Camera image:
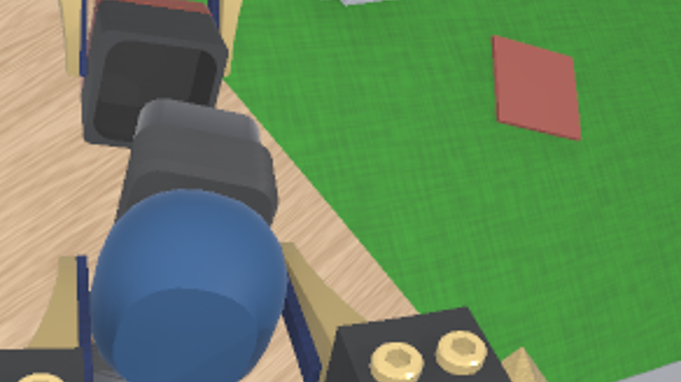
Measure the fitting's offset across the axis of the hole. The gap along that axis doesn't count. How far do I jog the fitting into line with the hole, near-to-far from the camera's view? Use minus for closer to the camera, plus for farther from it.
-5.8 mm
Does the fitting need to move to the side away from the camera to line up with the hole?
No
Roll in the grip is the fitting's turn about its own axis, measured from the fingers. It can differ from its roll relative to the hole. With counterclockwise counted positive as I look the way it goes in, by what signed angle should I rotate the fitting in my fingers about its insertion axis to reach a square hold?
11°
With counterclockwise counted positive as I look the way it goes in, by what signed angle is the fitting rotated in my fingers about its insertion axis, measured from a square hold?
-11°
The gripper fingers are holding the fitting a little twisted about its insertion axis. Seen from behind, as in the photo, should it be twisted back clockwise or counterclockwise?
Counterclockwise
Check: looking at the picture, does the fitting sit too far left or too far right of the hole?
Too far right
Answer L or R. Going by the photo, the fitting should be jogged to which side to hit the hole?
L
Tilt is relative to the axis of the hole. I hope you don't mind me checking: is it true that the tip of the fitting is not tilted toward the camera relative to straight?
Yes
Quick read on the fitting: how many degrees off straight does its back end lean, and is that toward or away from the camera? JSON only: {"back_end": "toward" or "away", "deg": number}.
{"back_end": "toward", "deg": 4}
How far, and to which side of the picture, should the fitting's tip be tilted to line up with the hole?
8° to the left
